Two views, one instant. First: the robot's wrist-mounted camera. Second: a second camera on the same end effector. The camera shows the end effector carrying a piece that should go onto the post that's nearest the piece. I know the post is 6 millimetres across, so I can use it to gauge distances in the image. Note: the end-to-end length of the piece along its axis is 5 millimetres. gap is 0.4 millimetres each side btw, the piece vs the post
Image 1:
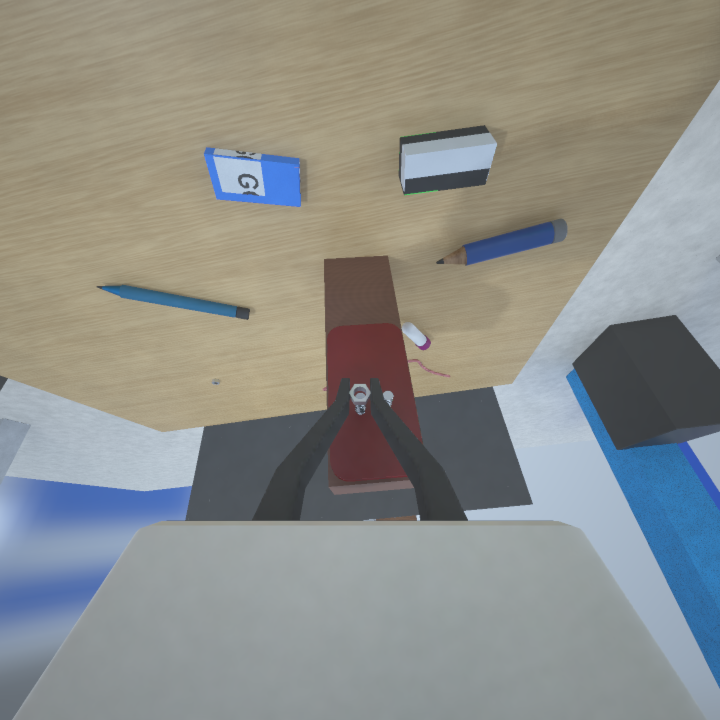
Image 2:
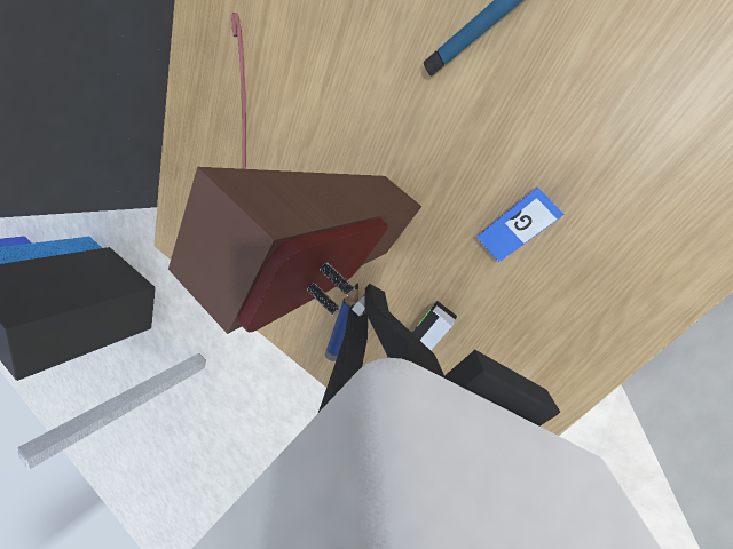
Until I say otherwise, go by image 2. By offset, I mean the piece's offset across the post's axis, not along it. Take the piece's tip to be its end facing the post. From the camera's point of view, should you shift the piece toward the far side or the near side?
The far side
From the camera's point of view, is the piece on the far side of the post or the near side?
The near side
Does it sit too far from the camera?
No.
